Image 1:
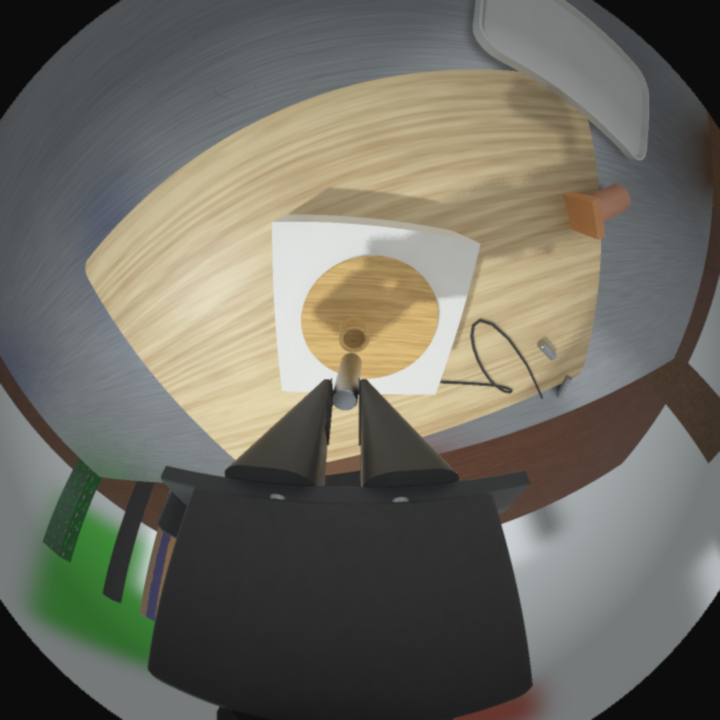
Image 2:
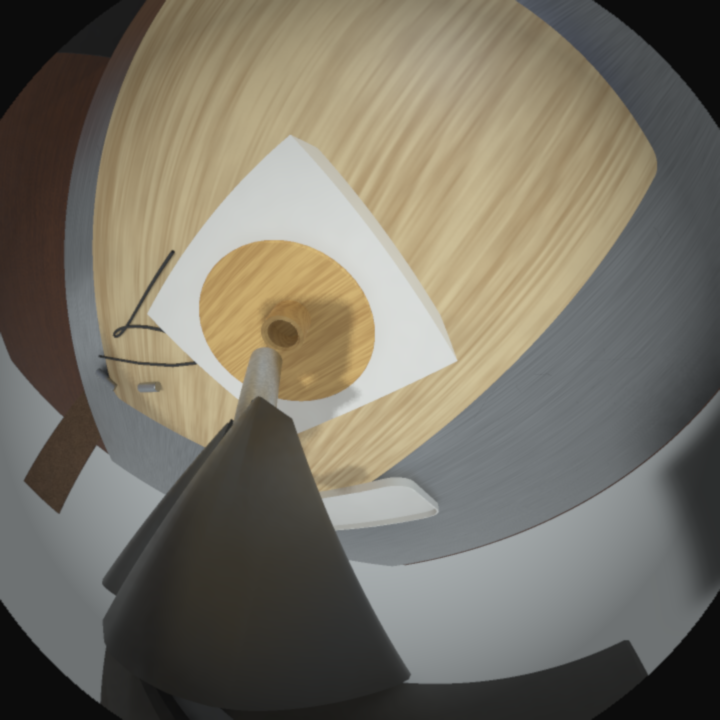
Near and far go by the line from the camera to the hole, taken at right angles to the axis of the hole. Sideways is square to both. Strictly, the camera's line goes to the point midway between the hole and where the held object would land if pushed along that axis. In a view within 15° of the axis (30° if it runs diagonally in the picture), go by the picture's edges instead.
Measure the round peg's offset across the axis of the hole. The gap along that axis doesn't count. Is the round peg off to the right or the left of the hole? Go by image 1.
It's off to the left.
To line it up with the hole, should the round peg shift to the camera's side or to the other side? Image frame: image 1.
the camera's side
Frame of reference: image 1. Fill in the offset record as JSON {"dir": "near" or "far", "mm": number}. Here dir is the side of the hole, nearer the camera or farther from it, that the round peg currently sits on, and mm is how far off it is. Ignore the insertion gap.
{"dir": "far", "mm": 1}
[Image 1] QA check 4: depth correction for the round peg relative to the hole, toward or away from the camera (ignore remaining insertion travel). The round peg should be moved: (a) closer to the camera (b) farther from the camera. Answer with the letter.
a
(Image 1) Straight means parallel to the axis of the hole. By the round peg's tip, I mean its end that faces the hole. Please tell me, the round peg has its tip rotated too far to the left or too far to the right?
Too far to the right.
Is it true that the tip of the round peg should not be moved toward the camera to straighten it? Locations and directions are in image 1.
No
